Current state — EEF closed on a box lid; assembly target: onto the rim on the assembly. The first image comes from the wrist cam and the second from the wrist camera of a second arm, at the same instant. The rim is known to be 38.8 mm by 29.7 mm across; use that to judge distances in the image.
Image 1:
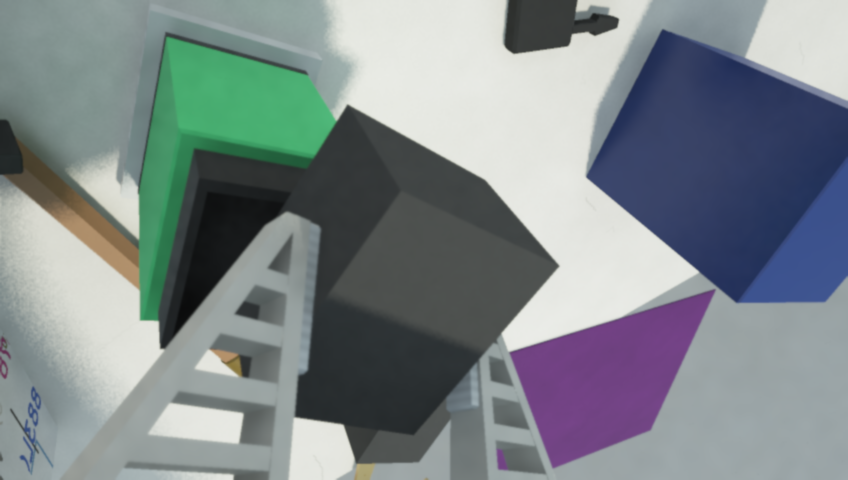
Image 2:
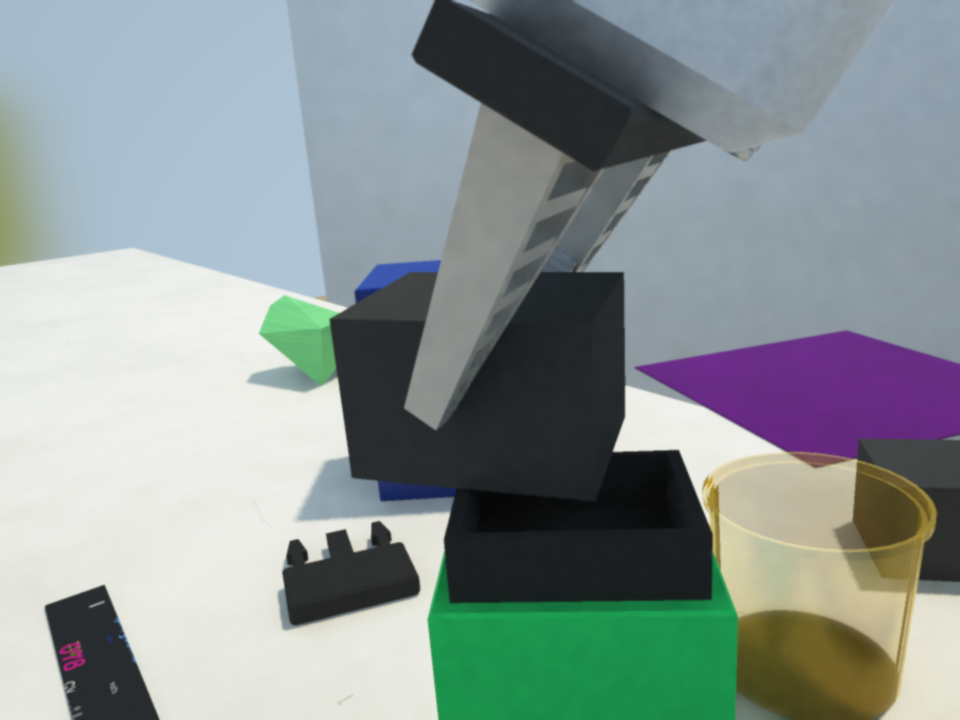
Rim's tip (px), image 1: (260, 277)
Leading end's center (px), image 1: (361, 232)
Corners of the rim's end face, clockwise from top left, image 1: (198, 177), (362, 203), (305, 350), (159, 349)
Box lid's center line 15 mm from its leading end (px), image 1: (382, 280)
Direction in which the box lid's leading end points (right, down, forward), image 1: [-0.34, -0.57, 0.75]
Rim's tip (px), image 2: (572, 490)
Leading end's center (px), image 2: (496, 446)
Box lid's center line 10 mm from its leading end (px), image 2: (493, 396)
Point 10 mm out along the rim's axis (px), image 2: (570, 433)
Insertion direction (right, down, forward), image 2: [0.07, 0.95, 0.29]
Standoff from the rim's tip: 1 mm
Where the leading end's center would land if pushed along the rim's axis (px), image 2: (497, 451)
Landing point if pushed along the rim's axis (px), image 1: (359, 229)
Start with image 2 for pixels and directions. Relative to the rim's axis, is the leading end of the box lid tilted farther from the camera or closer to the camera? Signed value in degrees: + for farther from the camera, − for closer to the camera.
+2
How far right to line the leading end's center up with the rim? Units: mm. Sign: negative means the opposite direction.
+13
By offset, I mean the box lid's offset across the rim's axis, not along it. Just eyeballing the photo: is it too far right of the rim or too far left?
It's too far left.
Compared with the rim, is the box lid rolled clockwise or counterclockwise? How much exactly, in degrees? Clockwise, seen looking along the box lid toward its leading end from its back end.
13° clockwise
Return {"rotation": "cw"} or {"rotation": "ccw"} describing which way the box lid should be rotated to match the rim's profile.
{"rotation": "ccw"}
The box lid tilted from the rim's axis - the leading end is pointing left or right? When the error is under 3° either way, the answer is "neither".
neither
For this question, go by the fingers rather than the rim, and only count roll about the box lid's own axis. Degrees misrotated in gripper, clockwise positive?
-3°
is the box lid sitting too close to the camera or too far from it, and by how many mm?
too far from the camera, 17 mm
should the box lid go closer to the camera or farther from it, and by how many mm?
closer to the camera, 17 mm
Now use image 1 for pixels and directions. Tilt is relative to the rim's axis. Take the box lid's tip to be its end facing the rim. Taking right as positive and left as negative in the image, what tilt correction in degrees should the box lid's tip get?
-2°
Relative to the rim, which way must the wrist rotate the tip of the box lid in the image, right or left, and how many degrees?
Left, 2 degrees
